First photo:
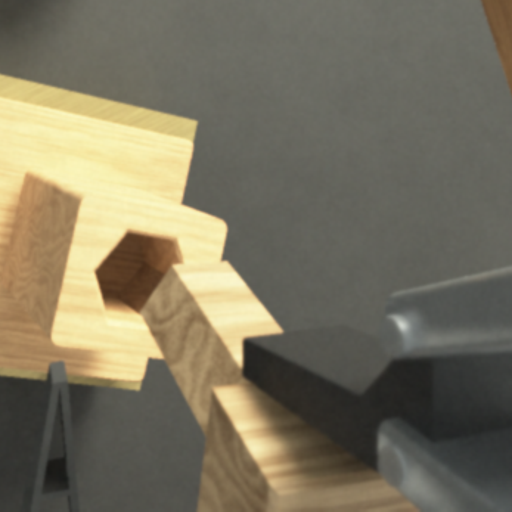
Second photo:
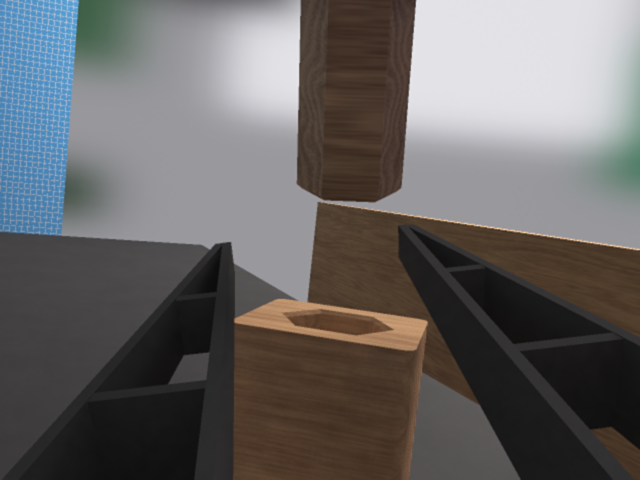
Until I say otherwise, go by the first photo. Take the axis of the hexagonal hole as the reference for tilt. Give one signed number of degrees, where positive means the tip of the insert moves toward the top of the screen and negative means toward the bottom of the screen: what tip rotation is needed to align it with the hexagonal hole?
-15
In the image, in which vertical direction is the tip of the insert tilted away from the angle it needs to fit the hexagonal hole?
Up
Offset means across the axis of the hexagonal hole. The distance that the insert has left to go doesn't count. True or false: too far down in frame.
False
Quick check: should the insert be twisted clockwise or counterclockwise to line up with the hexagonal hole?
clockwise
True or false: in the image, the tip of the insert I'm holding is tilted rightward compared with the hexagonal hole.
True
